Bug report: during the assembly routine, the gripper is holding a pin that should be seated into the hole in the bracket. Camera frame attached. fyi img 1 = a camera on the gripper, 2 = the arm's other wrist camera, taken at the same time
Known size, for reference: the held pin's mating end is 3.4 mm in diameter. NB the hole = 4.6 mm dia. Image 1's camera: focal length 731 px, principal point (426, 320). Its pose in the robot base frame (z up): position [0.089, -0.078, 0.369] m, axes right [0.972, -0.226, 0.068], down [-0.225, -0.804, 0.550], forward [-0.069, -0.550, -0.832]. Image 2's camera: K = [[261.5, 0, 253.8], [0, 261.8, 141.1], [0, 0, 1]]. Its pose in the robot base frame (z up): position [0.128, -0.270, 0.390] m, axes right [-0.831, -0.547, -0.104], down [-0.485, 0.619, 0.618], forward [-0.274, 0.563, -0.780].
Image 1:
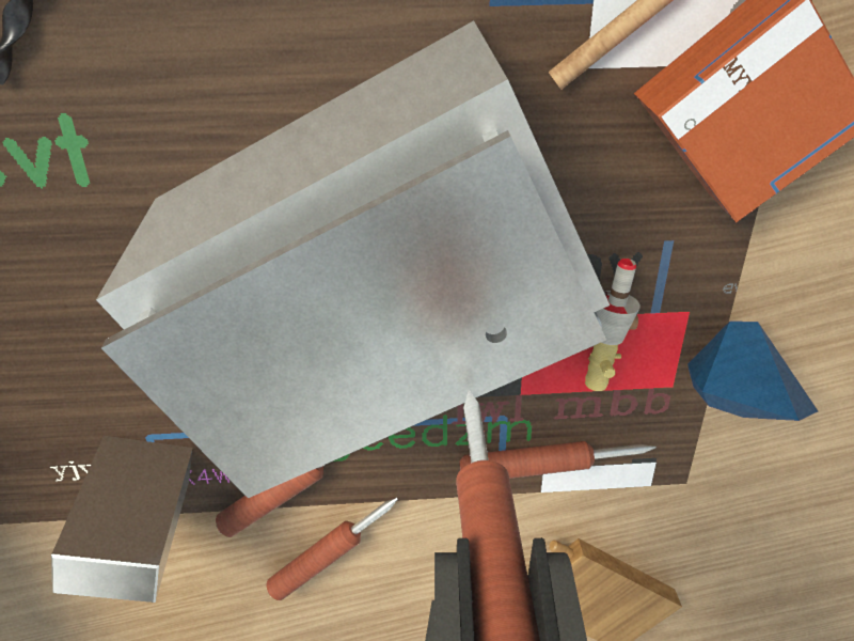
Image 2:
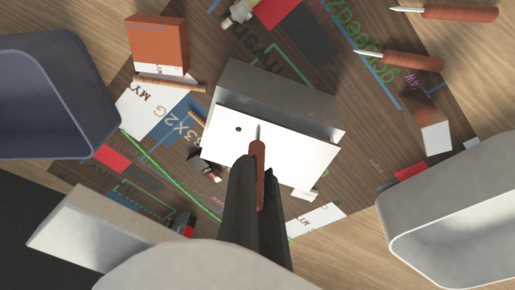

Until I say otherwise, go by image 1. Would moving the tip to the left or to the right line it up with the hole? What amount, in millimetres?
right, 8.2 mm
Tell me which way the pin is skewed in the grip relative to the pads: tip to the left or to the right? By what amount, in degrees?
left, 3 deg
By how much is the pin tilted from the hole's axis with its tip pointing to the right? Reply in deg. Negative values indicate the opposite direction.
1
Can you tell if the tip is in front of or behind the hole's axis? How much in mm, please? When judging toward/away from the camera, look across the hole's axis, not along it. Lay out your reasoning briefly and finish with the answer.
Image 1: tip at (469, 391), hole at (496, 334)
Image 2: tip at (258, 123), hole at (238, 129)
Let g be the gap along the axis, d the offset away from image 1's camera, and s the offset to the right in image 1
s ≈ -8.2 mm
In image 1 it looks 10.6 mm out along the axis: 0.58 g + 0.81 d + 0.04 s = 10.6
In image 2 it looks -7.1 mm out along the axis: 0.6 g - 0.75 d - 0.28 s = -7.1
Solving: g = 0.6 mm, d = 13.0 mm
Final answer: behind, 13.0 mm
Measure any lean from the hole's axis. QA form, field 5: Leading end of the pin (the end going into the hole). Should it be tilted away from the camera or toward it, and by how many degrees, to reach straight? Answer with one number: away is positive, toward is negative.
3°
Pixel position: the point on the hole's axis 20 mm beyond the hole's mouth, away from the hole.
(512, 394)
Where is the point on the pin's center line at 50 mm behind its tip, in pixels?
(500, 595)
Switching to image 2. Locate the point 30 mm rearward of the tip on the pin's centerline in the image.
(256, 151)
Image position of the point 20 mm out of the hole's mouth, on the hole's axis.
(233, 147)
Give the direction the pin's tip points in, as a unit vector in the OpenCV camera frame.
[0.06, -0.60, 0.80]
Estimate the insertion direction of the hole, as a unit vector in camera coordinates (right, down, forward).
[0.10, -0.62, 0.78]
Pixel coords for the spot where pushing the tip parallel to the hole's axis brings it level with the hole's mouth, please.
(258, 123)
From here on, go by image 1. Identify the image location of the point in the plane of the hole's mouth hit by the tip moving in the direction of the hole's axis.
(469, 389)
